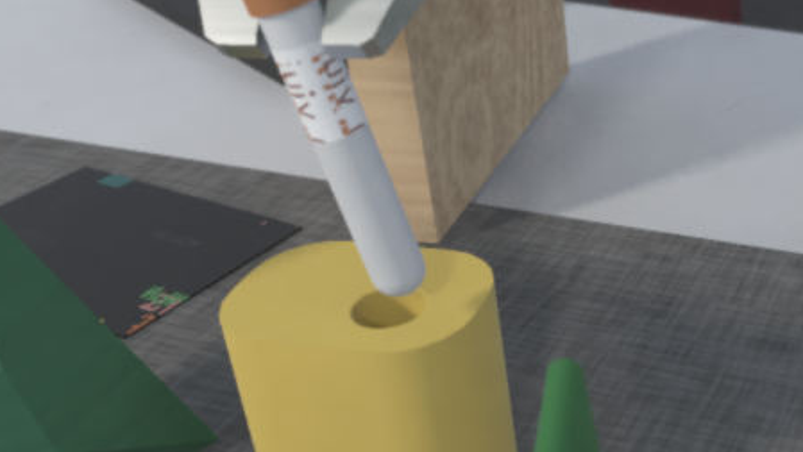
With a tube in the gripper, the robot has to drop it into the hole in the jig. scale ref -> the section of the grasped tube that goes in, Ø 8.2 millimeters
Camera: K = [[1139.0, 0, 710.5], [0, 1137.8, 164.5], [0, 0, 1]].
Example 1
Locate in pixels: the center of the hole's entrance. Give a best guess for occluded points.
(389, 306)
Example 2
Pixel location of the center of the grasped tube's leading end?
(406, 291)
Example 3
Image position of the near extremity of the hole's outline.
(392, 326)
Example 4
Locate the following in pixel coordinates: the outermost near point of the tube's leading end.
(407, 296)
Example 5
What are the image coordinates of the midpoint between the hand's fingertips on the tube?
(293, 51)
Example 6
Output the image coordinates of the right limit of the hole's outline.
(426, 298)
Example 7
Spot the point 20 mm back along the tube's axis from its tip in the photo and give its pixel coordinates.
(359, 178)
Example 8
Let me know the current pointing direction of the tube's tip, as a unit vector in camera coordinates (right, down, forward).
[0.22, 0.87, 0.45]
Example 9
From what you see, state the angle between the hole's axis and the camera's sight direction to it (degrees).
58 deg
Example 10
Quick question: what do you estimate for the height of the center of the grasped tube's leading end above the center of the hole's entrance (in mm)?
6 mm
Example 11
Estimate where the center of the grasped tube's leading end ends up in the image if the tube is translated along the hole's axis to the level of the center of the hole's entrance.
(413, 325)
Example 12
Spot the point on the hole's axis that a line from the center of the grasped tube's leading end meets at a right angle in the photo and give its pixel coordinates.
(382, 272)
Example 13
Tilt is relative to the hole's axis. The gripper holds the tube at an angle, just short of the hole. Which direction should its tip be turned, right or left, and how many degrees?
Left, 11 degrees
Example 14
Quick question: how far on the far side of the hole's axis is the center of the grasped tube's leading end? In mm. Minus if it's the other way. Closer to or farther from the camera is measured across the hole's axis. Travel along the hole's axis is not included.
-7
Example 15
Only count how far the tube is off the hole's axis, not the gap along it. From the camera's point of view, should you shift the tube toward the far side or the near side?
The far side
